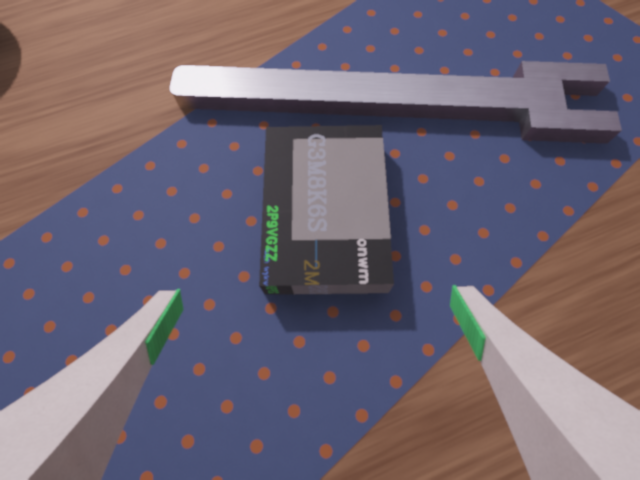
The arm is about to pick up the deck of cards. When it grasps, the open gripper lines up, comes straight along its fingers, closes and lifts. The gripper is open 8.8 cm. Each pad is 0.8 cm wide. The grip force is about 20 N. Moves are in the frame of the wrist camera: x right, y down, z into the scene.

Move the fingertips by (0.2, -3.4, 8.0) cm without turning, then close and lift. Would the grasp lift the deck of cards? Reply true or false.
true

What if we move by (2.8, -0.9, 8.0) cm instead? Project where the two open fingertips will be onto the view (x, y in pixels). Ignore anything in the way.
(286, 259) and (455, 257)

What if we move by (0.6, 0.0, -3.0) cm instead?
(164, 316) and (510, 311)

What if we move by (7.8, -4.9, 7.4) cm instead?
(383, 181) and (557, 178)

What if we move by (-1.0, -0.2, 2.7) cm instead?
(179, 283) and (403, 280)
